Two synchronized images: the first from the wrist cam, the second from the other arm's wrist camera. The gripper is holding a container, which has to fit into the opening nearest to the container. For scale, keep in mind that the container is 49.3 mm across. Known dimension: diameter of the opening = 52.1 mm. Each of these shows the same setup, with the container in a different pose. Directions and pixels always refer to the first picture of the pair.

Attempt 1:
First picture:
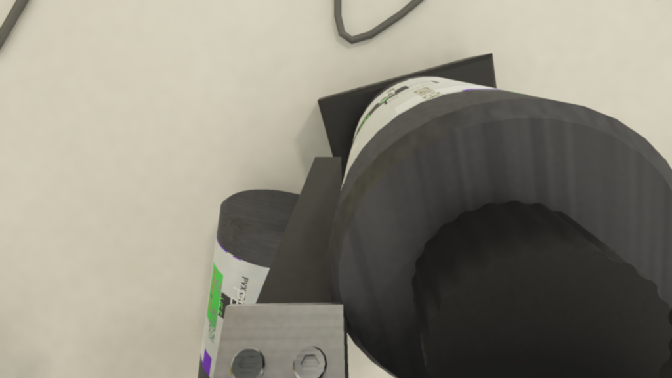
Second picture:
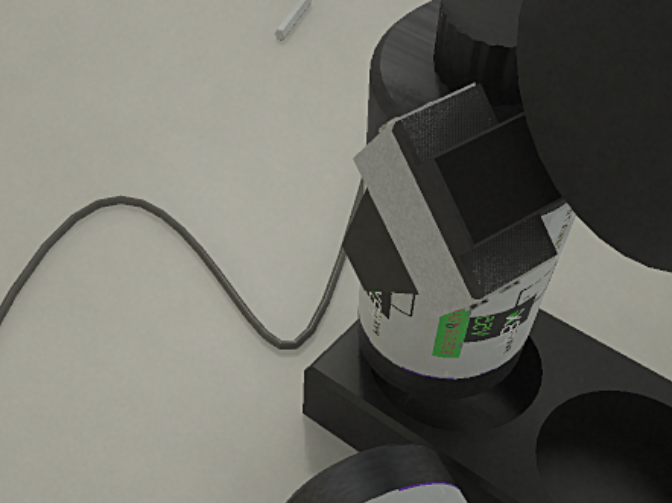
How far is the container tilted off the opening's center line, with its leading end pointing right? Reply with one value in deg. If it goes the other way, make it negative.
6
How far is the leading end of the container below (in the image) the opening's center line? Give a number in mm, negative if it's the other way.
-9
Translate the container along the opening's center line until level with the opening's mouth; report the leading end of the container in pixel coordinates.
(416, 141)
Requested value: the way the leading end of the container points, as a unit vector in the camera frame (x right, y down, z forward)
[0.08, -0.33, 0.94]

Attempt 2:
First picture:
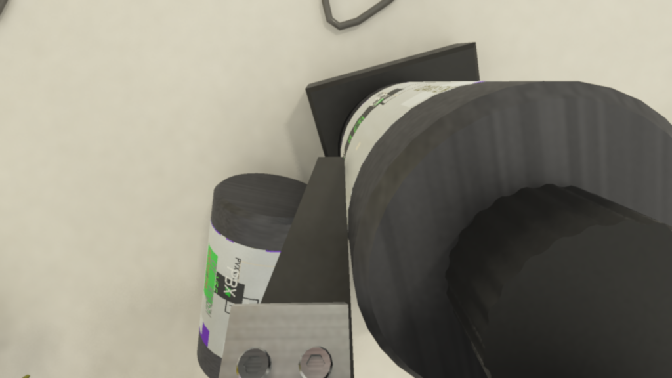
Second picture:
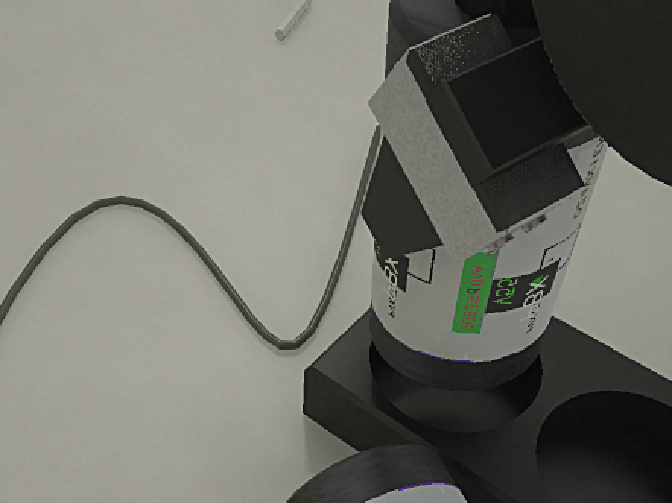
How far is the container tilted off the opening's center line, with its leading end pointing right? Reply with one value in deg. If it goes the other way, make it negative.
0
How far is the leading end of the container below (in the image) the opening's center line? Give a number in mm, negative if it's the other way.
-3
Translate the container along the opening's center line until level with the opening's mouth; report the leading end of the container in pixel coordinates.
(398, 141)
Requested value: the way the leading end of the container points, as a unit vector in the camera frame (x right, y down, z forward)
[-0.02, -0.29, 0.96]

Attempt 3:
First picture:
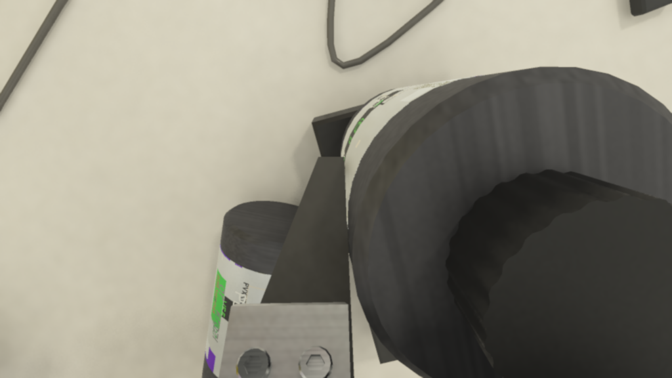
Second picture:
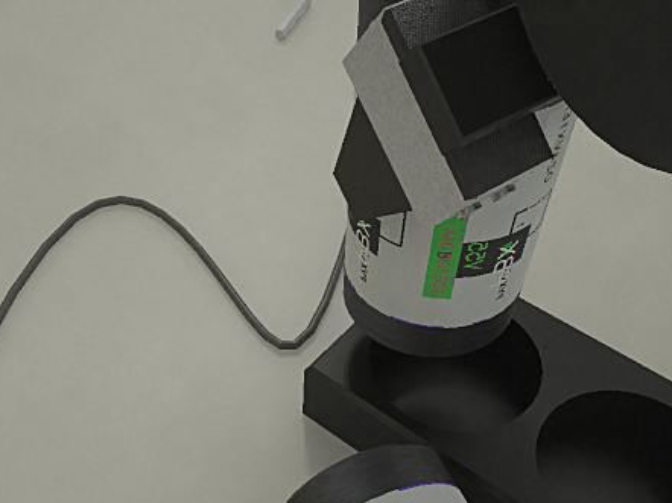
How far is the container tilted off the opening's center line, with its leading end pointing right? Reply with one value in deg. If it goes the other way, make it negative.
0
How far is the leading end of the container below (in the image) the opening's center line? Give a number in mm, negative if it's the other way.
-14
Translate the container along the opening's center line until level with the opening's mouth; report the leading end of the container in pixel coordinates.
(396, 146)
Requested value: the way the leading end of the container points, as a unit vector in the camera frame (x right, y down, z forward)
[-0.02, -0.25, 0.97]

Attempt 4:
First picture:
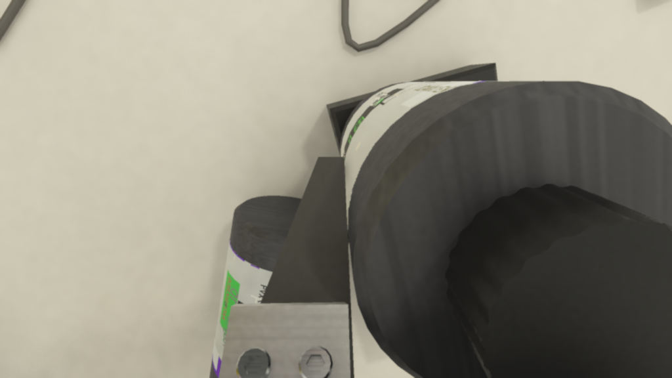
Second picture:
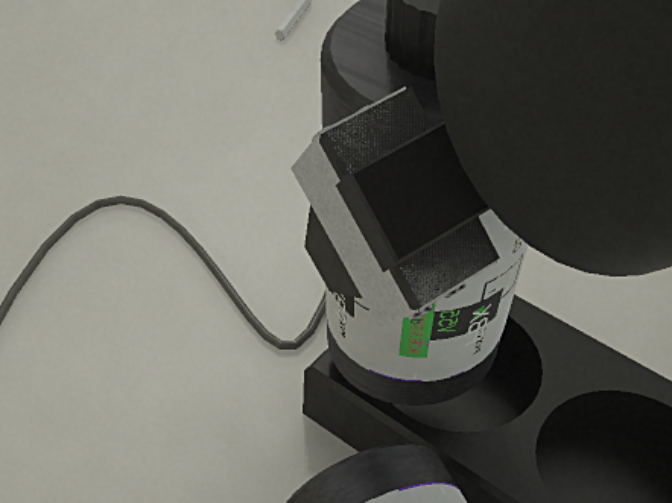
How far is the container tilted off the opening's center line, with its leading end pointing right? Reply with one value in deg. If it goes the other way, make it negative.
4
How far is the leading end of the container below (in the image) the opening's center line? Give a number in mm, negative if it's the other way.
-10
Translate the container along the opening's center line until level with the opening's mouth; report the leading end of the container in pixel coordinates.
(398, 145)
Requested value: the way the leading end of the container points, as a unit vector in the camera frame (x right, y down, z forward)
[-0.02, -0.29, 0.96]

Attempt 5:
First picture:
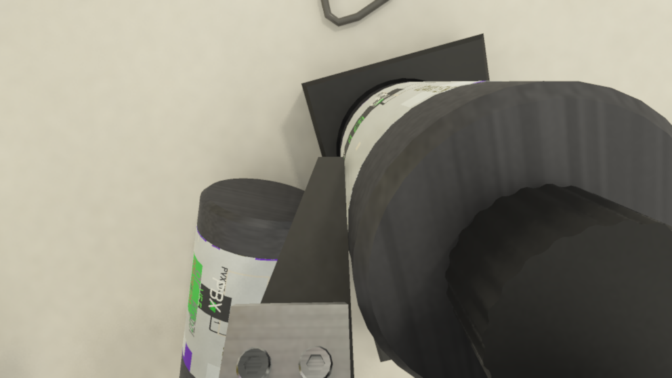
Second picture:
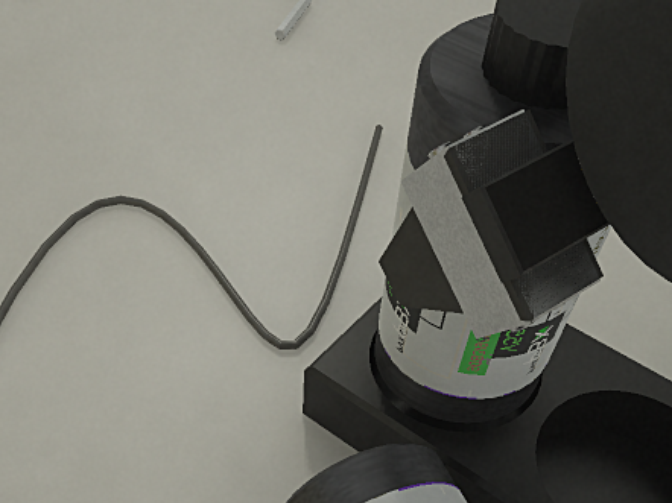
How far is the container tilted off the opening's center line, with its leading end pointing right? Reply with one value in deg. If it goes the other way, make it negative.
0
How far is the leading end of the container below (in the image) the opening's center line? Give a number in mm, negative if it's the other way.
0
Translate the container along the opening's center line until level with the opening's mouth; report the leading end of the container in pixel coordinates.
(403, 148)
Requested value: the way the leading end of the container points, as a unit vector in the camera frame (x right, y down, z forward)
[-0.02, -0.29, 0.96]

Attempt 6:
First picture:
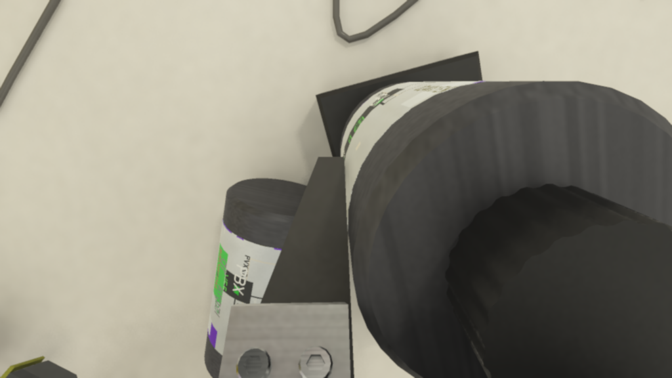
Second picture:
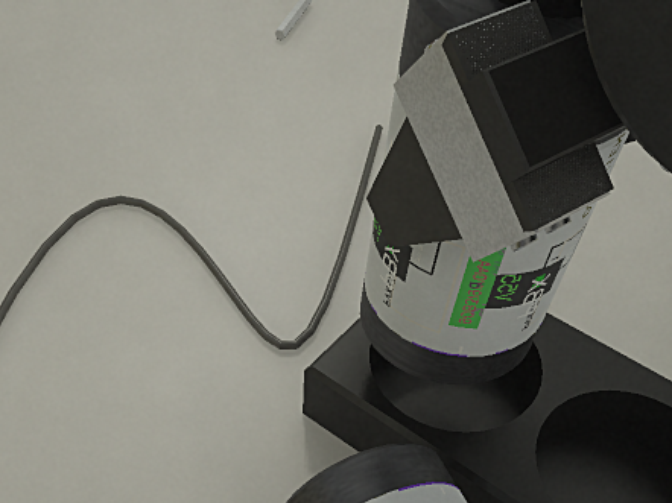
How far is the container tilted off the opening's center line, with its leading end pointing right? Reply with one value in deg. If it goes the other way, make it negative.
-2
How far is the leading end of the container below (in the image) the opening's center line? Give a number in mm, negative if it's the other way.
-5
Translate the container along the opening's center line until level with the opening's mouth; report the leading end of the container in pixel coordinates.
(397, 142)
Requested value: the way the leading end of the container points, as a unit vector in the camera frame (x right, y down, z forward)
[-0.02, -0.29, 0.96]
